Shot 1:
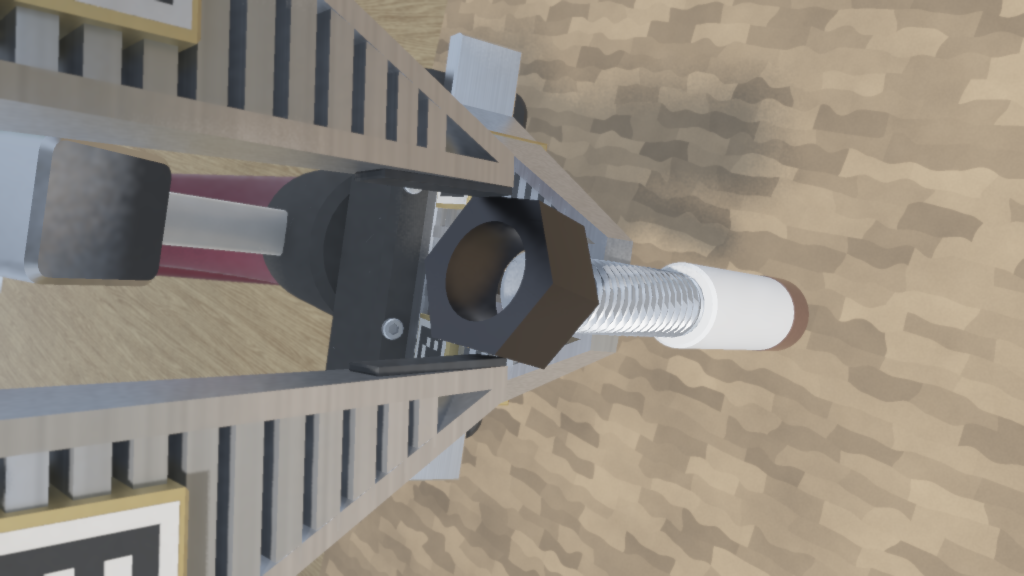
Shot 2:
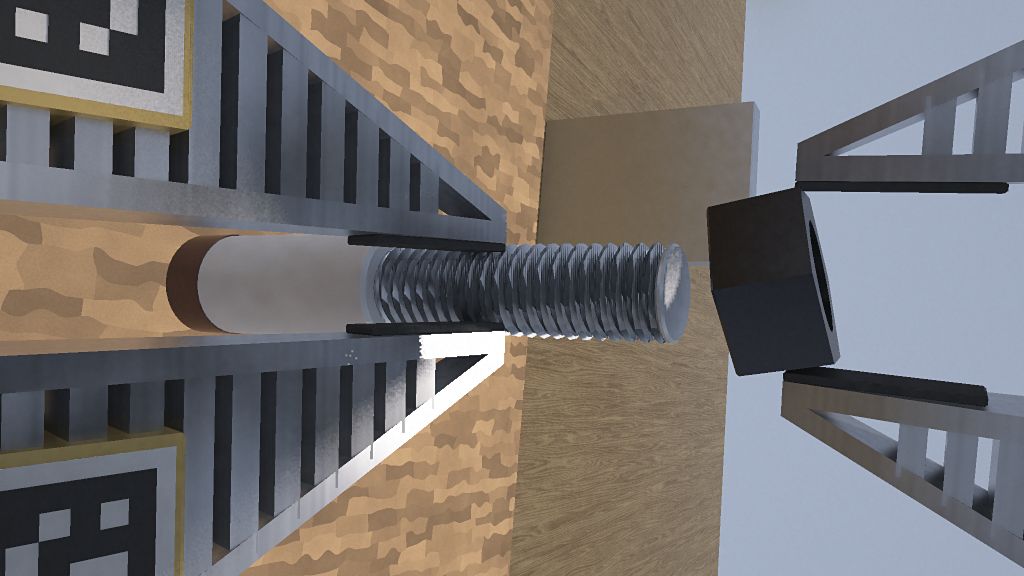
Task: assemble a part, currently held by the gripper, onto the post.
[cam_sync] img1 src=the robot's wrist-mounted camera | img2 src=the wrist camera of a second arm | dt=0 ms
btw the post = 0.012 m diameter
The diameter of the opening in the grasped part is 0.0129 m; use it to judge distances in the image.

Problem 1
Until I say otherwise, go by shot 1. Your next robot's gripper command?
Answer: Swing the part's back end 11 degrees toward the bottom of the picture and 3 degrees away from the viewer, pivoting on its leading end. Move the part 5.4 mm away from the viewer. Then guide it straight on.
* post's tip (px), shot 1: [527, 290]
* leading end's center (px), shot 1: [533, 291]
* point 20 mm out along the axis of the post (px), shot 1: [418, 279]
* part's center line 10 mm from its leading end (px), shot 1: [484, 271]
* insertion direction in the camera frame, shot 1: [0.69, 0.07, 0.72]
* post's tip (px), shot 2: [677, 293]
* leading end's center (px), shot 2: [729, 291]
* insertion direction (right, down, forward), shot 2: [-0.88, -0.02, 0.48]
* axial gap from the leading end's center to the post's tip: 4.7 mm
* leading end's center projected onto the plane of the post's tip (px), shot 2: [690, 290]
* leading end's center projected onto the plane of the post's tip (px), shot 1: [556, 293]

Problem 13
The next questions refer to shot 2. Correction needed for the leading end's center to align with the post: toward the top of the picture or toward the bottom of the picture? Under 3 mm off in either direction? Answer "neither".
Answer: neither
